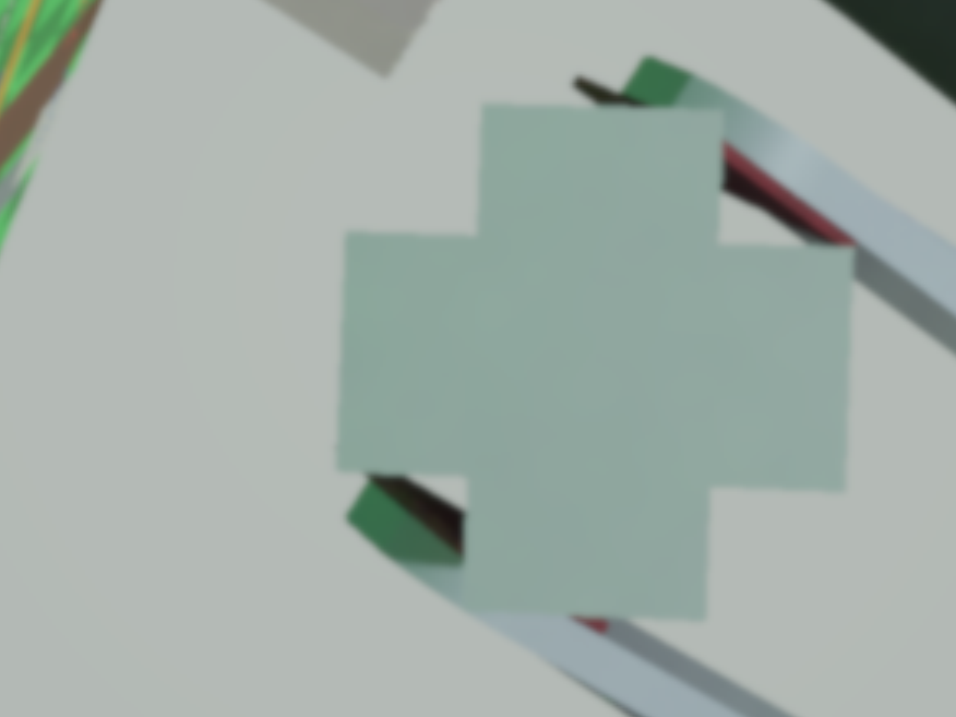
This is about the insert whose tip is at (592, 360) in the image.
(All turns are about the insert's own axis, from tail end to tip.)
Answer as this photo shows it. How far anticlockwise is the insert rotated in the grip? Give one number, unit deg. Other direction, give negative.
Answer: 31

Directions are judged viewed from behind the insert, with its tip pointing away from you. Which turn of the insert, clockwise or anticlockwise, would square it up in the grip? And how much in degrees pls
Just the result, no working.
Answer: Anticlockwise, 31°

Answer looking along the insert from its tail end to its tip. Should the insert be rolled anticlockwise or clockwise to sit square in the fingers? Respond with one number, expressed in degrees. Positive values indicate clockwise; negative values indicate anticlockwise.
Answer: -31
